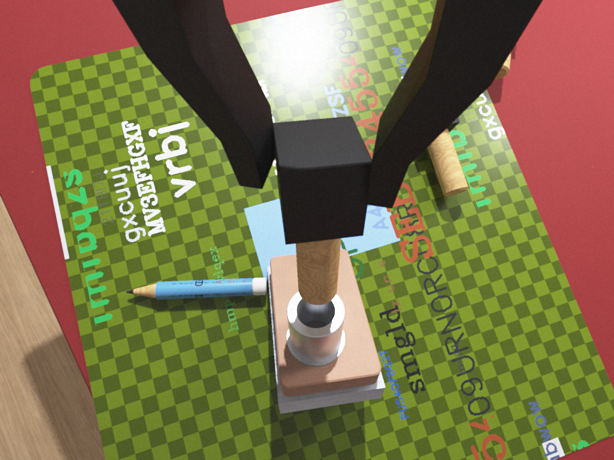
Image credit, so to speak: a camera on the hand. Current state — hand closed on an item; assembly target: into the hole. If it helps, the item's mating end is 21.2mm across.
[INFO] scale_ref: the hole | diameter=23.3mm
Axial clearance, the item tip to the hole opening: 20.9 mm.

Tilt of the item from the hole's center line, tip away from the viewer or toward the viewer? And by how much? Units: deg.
0.0°

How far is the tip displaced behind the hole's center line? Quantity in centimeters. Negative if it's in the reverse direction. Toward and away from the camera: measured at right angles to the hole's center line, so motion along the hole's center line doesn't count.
-0.02
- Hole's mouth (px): x=315, y=310
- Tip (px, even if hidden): x=317, y=290
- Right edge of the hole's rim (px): x=335, y=310
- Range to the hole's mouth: 21.4 cm
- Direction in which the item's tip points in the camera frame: [0.02, 0.69, 0.72]
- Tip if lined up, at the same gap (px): x=315, y=290
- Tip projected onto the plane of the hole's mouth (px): x=317, y=310
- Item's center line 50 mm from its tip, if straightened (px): x=318, y=226
